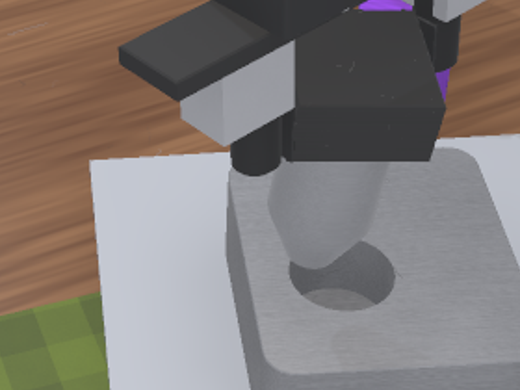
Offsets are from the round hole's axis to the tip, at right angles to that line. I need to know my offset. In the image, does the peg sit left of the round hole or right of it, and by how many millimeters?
Left of it, 10.1 mm

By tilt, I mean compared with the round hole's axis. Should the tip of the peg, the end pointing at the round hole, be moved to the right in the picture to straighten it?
Yes

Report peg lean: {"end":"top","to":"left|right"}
{"end":"top","to":"right"}

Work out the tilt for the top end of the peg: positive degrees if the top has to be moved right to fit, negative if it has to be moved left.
-6°

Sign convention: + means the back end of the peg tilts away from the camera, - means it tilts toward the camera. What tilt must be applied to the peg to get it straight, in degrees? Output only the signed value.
+4

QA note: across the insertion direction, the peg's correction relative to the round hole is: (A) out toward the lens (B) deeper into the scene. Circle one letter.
B

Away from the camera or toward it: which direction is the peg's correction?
Away from the camera.
